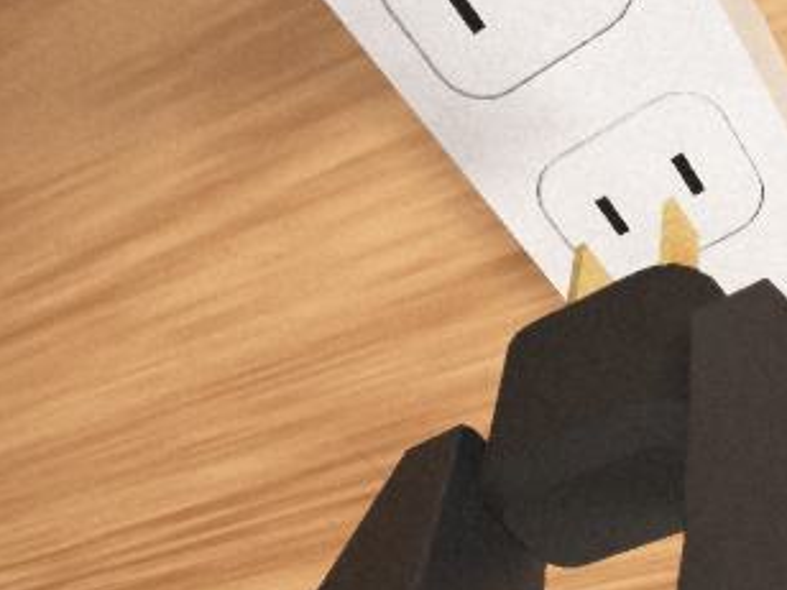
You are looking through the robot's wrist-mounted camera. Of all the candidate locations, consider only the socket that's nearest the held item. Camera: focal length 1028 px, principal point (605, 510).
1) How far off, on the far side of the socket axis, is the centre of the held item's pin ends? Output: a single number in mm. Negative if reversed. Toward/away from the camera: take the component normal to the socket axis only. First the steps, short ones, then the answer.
Tip at (636, 239), socket at (649, 195)
Gap along the axis ≈ 22.5 mm
Pushed straight in, it lands at (641, 148)
Its miss has a component of 46.5 px nearer to the camera
Scale that way ≈ 6.5 px/mm
Offset = 46.5 / 6.5 = 7.2 mm
Final answer: -7.2

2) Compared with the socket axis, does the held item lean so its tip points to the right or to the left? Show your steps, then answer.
Tip at (636, 239)
30 mm back along its center line: (621, 405)
If it were straight, that would be at (629, 400)
The difference has a component of 7.9 px to the left
At about 9.57 px/mm, that's 7.9 / 9.57 = 0.8 mm
Its tail end leans asin(0.8 / 30) = 2° that way, so its tip points to the right
Final answer: right

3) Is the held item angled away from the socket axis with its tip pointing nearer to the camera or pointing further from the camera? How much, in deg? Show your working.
If it were straight, the held item would be seen about 33° from end-on
It's seen about 34° from end-on
Its tail end leans 34 - 33 = 1° further from the camera, so its tip points nearer to the camera
Final answer: nearer, 1 deg

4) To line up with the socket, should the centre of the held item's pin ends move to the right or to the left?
right
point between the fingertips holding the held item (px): (613, 418)
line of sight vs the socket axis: 31 deg
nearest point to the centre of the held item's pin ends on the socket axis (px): (646, 288)
